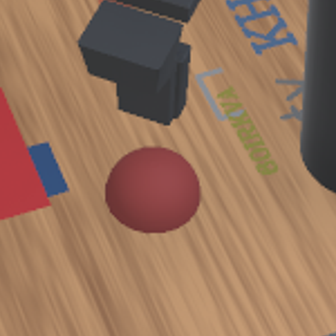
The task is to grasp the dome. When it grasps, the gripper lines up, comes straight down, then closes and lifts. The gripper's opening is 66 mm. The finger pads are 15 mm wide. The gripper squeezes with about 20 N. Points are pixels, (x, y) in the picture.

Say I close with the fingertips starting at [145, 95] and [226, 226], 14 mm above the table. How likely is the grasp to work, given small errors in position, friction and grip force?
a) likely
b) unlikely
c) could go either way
b
